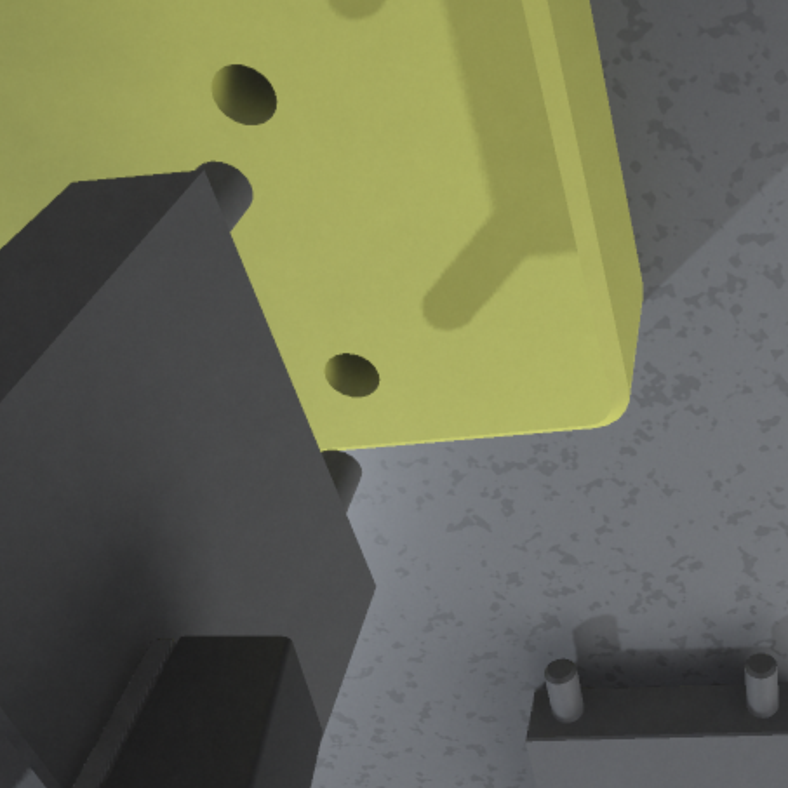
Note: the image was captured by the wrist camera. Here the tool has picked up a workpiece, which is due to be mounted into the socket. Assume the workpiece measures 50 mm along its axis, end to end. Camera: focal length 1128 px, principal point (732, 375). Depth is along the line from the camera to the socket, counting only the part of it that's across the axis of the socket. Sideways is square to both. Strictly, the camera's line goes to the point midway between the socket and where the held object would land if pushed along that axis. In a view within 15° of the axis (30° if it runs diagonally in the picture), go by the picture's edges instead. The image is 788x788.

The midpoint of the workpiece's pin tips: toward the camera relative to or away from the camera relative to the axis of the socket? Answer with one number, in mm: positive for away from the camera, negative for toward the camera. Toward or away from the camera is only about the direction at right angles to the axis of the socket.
2.7
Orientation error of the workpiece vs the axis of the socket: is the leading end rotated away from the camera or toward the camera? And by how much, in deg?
toward, 0.4°
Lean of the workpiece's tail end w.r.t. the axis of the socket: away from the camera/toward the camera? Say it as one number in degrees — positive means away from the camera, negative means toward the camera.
0.4
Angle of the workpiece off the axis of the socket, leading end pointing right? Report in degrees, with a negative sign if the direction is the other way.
0.0
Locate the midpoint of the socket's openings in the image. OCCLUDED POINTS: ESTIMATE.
(302, 247)
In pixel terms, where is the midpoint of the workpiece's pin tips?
(286, 337)
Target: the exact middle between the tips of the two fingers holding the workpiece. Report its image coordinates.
(89, 688)
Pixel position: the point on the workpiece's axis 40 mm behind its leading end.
(81, 689)
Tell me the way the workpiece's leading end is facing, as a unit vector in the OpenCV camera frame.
[0.01, -0.59, 0.81]
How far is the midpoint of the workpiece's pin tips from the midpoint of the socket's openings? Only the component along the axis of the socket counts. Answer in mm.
10.0 mm
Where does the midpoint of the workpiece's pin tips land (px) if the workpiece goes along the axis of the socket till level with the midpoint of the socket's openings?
(319, 281)
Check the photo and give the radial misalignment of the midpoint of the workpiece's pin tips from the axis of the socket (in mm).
4.0 mm
